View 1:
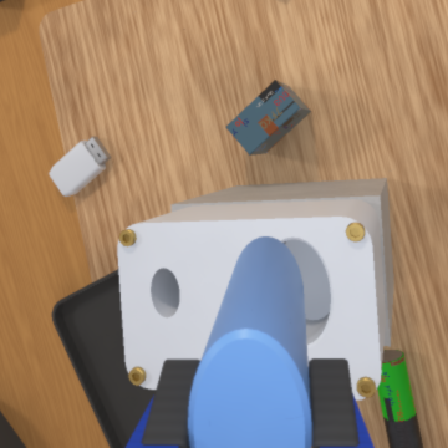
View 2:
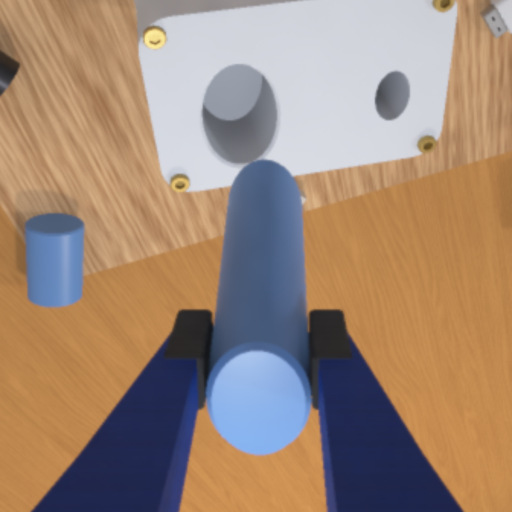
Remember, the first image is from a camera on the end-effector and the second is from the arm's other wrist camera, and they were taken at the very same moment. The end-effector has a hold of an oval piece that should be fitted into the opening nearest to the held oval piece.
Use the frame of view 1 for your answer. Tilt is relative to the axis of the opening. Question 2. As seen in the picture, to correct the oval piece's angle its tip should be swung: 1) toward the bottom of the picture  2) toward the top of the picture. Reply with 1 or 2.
1
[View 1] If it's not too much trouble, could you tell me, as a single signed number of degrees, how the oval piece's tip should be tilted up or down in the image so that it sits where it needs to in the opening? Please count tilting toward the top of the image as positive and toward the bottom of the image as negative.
-3.5°
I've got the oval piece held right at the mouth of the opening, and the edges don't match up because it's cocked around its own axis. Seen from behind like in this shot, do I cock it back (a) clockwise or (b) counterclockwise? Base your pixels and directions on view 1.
b
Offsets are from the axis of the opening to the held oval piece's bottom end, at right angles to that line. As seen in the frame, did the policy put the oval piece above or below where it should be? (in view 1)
Above
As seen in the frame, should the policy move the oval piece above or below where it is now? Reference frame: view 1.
Below
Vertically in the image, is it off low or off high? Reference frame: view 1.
High
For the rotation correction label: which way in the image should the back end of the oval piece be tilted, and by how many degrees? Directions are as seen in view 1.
Left, 11.6°
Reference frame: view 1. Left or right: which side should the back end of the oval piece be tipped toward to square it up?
Left
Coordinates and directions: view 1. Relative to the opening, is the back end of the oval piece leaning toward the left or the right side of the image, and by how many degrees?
Toward the right side, 11.6 degrees
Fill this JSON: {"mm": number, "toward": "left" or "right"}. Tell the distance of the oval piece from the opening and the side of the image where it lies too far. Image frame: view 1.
{"mm": 1.9, "toward": "left"}
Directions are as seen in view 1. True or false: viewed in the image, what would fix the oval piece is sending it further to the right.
True
